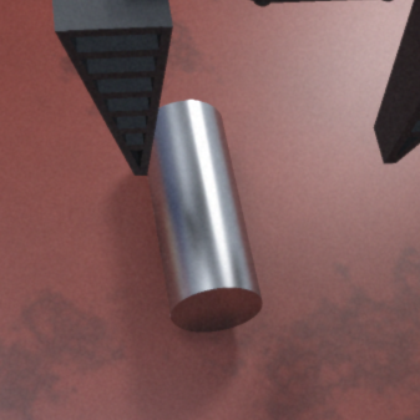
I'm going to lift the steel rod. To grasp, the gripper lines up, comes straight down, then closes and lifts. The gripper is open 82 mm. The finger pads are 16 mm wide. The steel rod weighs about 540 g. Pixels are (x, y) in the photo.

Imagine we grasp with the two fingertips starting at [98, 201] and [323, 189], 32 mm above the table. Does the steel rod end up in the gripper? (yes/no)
no
